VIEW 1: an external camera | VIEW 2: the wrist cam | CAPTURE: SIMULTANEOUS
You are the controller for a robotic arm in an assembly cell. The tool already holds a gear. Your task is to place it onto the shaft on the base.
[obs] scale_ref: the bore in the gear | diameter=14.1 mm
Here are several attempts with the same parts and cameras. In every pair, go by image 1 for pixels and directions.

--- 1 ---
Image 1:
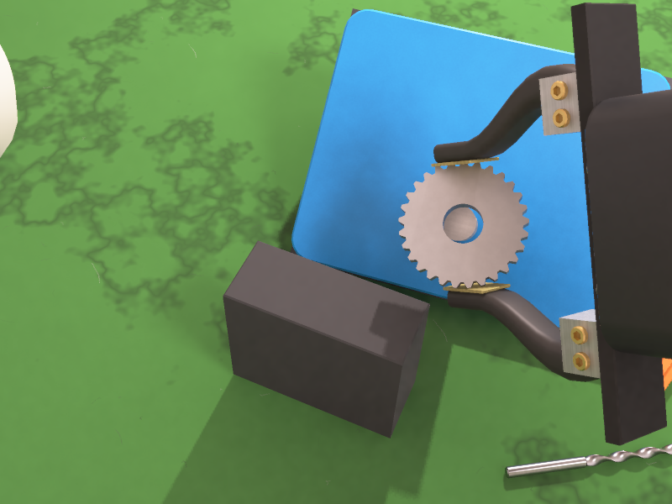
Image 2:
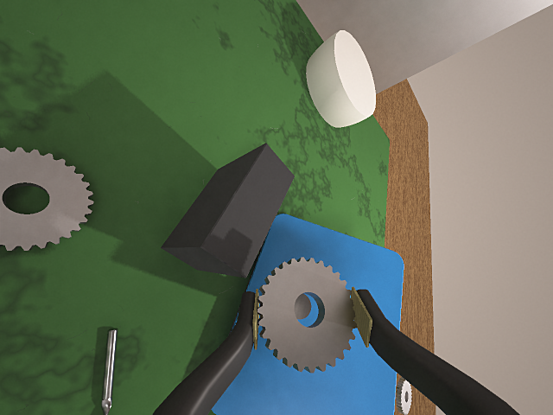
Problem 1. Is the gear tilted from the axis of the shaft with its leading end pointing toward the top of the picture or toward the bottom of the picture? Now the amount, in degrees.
down, 8°
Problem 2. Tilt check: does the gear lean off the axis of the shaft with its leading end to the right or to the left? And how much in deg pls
0°
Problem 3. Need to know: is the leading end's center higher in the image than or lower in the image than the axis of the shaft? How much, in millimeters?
lower, 1.8 mm

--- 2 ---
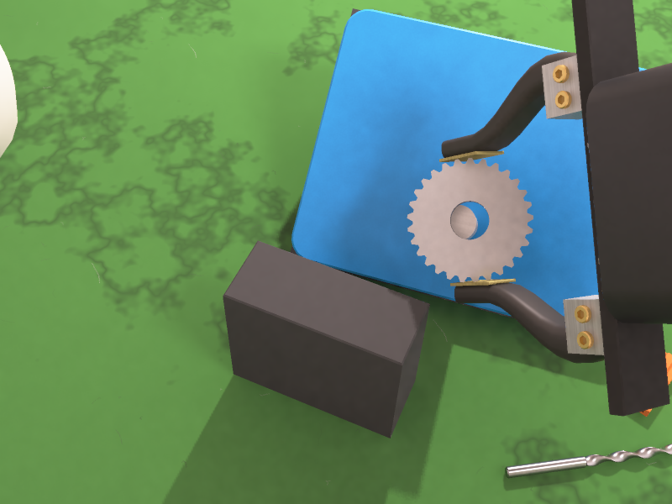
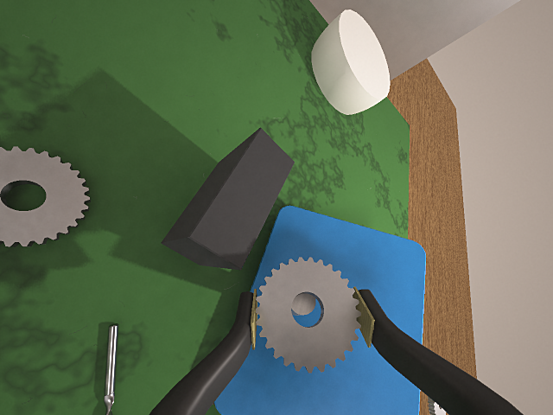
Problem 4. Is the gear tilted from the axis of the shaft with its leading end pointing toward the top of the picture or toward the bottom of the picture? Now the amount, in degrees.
0°
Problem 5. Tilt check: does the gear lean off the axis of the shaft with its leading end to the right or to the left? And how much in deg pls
0°
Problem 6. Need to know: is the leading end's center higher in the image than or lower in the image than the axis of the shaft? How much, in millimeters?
higher, 0.5 mm

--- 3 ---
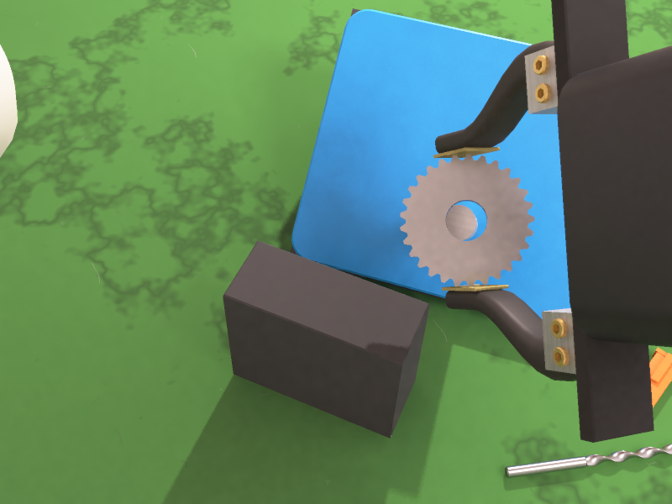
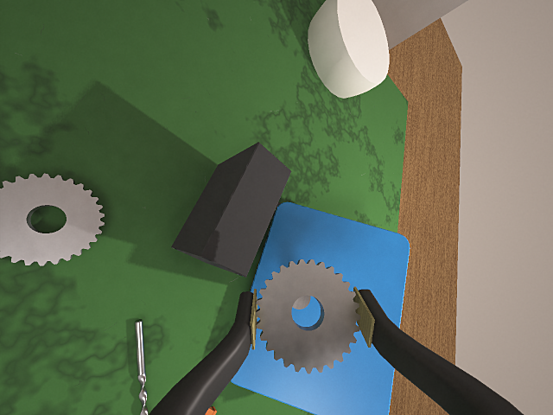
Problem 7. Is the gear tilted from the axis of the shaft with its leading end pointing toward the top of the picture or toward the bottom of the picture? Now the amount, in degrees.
down, 1°
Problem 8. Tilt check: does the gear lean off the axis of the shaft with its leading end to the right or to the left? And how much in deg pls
left, 2°
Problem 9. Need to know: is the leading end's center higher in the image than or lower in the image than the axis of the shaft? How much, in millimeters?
lower, 0.1 mm

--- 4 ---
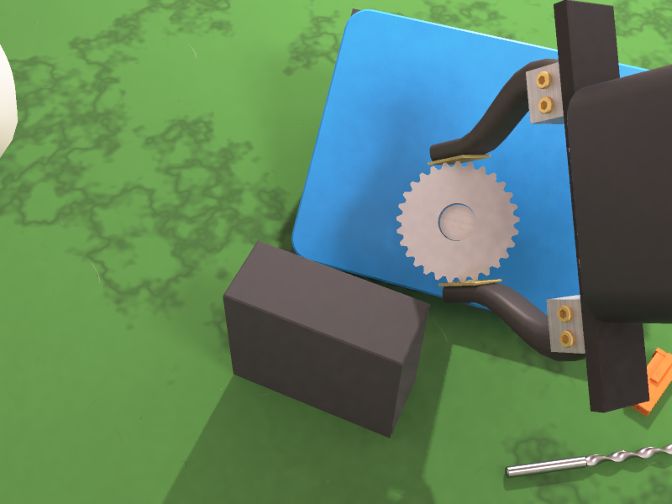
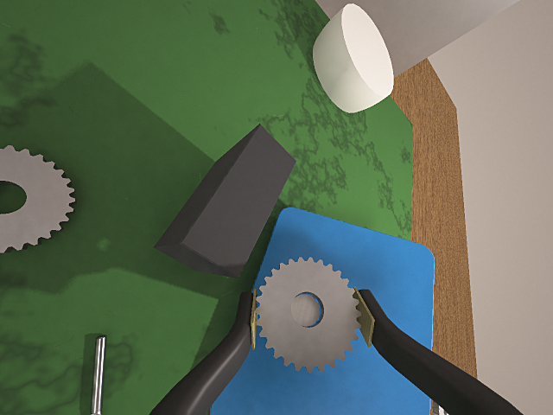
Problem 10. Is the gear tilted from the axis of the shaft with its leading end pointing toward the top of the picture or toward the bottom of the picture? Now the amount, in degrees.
0°
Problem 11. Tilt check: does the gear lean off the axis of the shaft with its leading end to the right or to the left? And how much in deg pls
0°
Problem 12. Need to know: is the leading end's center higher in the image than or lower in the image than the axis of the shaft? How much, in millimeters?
0.0 mm

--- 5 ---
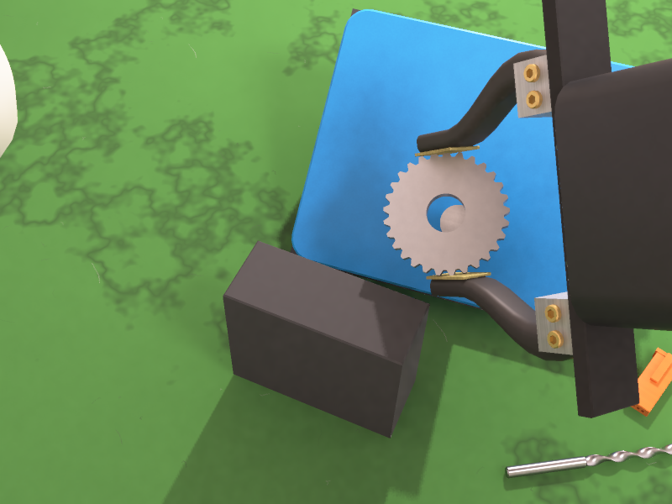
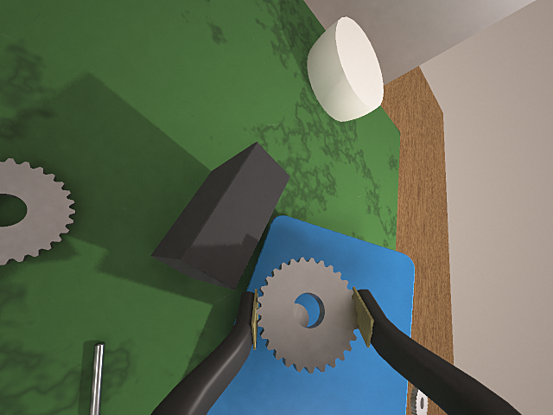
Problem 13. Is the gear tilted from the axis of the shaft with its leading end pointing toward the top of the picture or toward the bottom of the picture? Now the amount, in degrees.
down, 5°
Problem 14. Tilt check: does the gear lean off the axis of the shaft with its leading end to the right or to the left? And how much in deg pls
left, 1°
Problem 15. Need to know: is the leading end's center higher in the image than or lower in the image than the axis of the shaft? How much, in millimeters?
higher, 2.5 mm

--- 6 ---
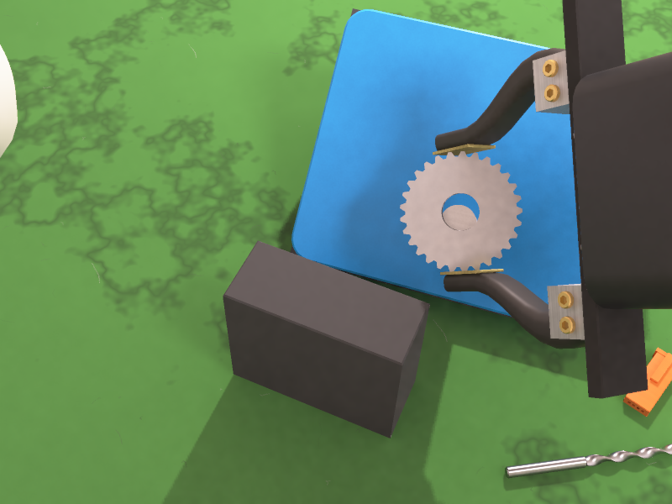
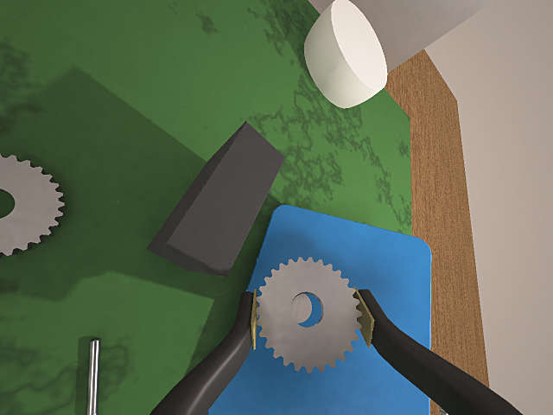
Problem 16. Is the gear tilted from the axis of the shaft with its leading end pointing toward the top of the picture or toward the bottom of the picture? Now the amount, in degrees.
up, 2°
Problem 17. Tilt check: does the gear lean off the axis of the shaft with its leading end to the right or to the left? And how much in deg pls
0°
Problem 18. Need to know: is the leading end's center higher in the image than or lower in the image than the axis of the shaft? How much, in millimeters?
higher, 4.1 mm
